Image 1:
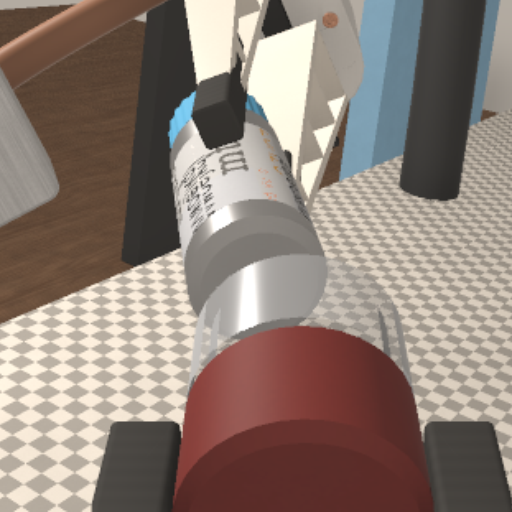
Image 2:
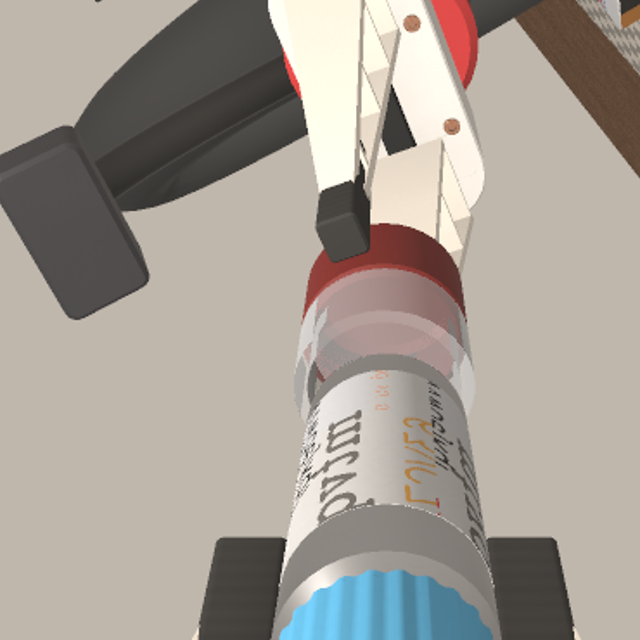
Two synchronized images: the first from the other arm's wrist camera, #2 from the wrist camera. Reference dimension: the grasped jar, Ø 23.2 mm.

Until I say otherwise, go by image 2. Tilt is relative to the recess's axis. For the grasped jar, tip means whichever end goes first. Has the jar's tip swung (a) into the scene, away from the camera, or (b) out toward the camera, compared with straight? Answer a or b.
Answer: a

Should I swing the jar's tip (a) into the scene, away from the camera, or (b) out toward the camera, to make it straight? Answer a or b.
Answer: b

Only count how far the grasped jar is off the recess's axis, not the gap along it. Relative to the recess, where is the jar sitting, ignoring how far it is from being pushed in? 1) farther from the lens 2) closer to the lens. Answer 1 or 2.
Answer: 2

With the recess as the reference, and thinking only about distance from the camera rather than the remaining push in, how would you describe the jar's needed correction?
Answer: Further from the camera

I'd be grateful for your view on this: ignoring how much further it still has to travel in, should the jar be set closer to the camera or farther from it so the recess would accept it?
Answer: farther
